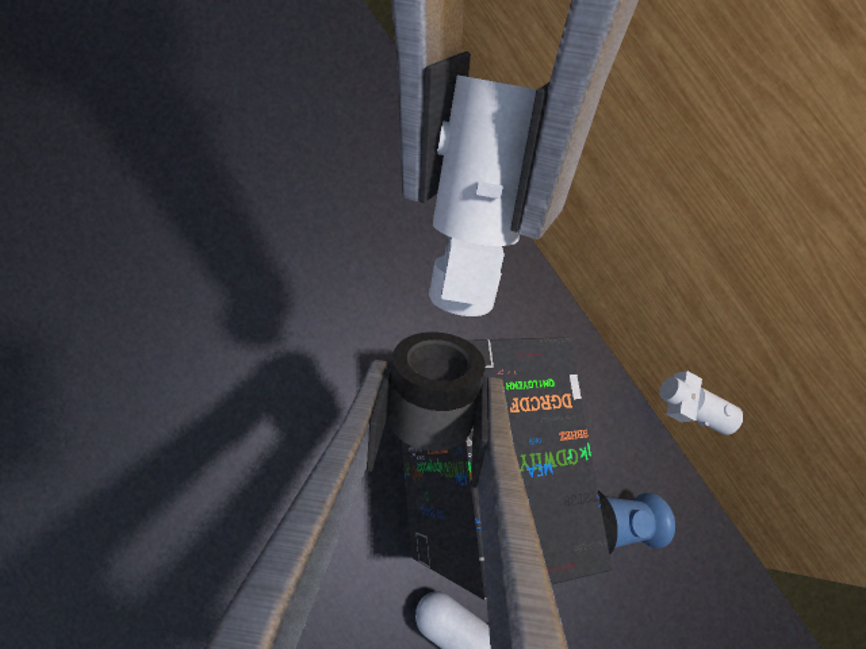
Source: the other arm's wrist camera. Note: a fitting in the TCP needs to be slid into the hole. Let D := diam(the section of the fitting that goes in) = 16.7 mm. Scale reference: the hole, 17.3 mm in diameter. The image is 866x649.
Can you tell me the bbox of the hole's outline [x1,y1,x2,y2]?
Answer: [409, 341, 468, 378]
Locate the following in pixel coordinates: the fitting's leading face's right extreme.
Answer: [491, 307]
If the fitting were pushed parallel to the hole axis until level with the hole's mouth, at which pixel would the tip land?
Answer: [449, 371]
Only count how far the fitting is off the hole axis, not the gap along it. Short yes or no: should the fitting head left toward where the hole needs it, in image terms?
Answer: Yes
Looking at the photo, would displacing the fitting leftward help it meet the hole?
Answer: Yes
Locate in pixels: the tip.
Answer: [460, 301]
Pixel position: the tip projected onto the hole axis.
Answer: [449, 290]
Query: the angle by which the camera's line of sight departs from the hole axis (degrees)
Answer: 52 degrees
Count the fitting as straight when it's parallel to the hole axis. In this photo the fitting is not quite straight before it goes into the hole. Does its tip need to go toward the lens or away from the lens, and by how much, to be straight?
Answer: Away from the lens, 7°
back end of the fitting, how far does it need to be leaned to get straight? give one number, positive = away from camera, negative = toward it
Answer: -7°
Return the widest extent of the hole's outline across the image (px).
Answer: 59 px
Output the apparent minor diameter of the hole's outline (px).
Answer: 36 px
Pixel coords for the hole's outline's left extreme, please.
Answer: [410, 354]
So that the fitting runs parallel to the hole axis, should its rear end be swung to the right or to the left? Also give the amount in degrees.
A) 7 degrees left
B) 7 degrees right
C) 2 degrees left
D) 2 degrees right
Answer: C
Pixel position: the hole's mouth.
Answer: [439, 359]
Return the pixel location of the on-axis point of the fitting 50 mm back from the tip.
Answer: [505, 87]
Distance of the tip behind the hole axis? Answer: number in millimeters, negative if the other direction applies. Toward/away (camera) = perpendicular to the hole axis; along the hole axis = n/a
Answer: -5.0
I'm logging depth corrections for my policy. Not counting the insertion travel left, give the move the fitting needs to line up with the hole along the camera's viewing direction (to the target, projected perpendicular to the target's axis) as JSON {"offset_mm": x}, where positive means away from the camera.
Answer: {"offset_mm": 5.0}
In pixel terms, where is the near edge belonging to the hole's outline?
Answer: [436, 378]
